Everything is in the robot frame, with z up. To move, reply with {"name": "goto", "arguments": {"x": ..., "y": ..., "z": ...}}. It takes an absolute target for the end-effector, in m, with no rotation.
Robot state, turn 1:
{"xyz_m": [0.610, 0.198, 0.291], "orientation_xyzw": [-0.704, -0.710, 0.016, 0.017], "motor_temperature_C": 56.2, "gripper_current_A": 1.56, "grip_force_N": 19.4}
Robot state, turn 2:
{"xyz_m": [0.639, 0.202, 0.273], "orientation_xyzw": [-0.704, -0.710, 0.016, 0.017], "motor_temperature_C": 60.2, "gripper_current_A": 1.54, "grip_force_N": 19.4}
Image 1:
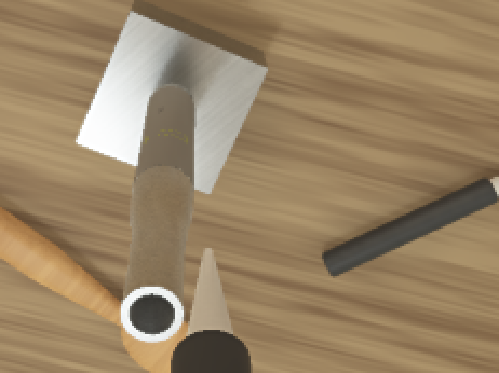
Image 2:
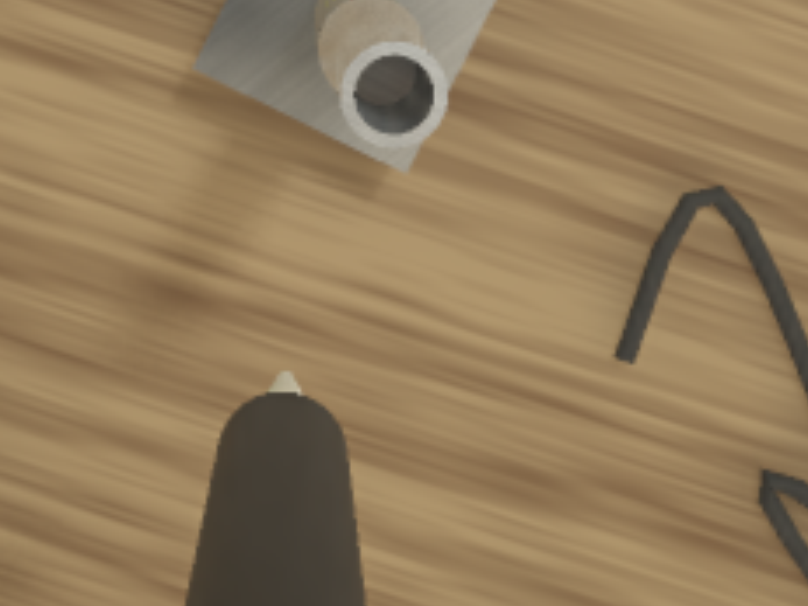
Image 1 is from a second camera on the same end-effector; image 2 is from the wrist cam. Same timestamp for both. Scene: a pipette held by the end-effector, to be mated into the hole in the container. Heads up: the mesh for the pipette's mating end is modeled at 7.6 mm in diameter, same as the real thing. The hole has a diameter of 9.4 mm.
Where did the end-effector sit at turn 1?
[0.610, 0.198, 0.291]
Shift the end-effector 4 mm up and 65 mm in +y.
{"name": "goto", "arguments": {"x": 0.639, "y": 0.267, "z": 0.277}}
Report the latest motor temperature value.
60.2 C
